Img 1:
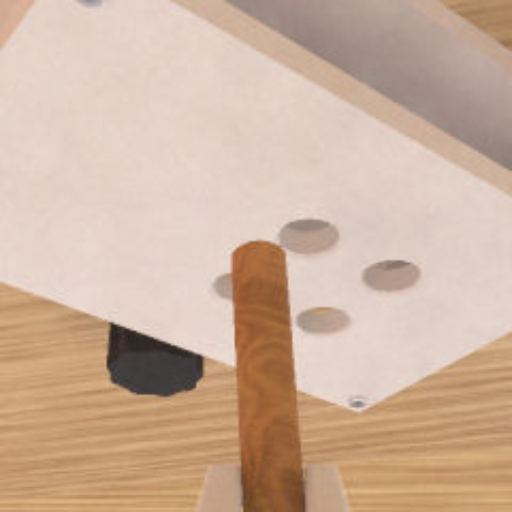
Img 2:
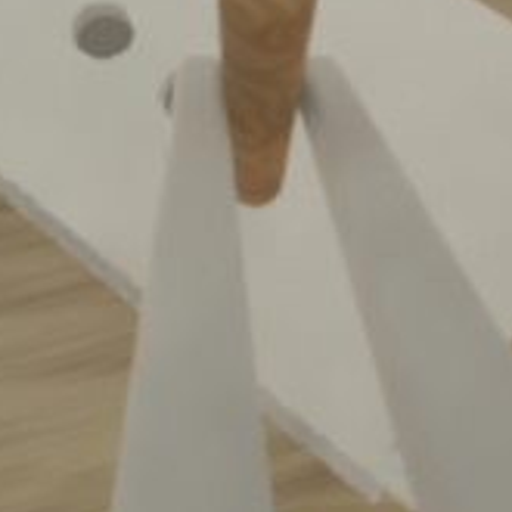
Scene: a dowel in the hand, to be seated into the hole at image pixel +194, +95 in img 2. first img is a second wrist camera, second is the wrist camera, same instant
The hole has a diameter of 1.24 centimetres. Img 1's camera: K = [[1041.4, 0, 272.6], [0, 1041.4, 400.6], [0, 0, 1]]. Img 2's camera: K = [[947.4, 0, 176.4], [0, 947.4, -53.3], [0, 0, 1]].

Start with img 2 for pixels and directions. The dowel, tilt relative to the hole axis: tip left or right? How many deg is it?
right, 3°
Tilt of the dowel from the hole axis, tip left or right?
right
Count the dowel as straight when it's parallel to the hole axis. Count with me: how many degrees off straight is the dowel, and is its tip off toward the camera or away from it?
2 degrees, away from the camera.
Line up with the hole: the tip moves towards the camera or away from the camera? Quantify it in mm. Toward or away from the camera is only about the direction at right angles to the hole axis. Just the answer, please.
away, 19.7 mm
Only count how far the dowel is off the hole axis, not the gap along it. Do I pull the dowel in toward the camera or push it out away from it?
Push it out away from the camera, 19.7 mm.
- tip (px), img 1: x=258, y=255
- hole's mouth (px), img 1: x=308, y=239
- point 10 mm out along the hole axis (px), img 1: x=309, y=281
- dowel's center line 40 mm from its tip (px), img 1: x=271, y=460
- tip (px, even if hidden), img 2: x=254, y=178
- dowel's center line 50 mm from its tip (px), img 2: x=261, y=83
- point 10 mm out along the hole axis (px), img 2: x=194, y=77
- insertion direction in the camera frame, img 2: [0.00, 0.48, 0.88]
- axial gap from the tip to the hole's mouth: 18.9 mm
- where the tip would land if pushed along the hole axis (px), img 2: x=247, y=205
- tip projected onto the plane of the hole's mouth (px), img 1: x=258, y=170
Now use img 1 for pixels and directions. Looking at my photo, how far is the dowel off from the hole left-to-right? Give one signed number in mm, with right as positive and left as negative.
-9.5 mm
